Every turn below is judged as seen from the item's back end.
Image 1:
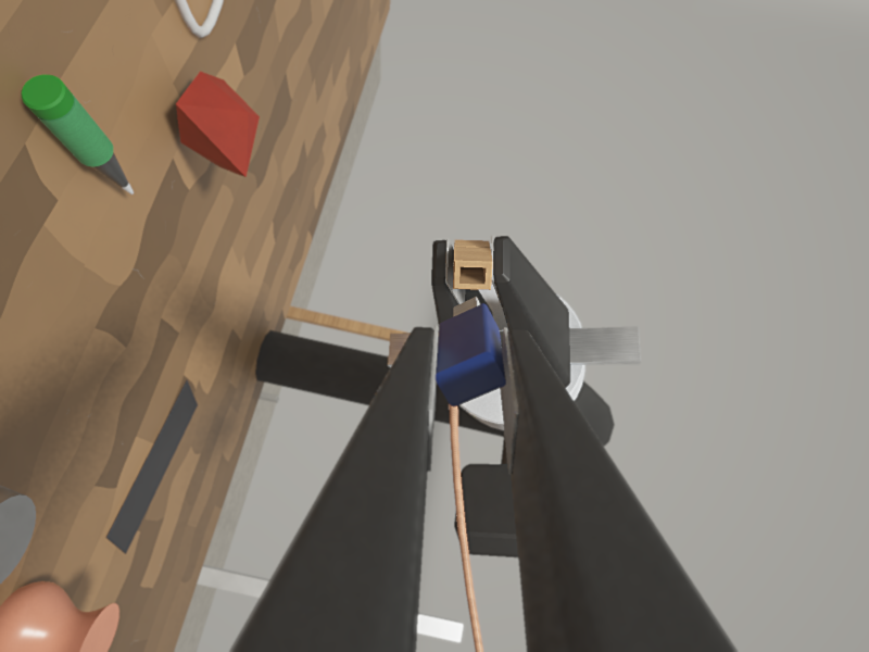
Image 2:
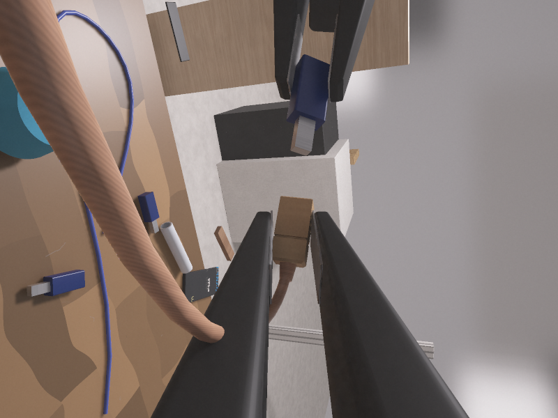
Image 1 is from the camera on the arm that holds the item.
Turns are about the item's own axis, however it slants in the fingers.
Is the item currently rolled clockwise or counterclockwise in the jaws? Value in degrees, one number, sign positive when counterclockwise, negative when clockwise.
29
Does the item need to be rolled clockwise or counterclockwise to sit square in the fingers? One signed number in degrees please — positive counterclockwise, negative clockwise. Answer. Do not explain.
-29
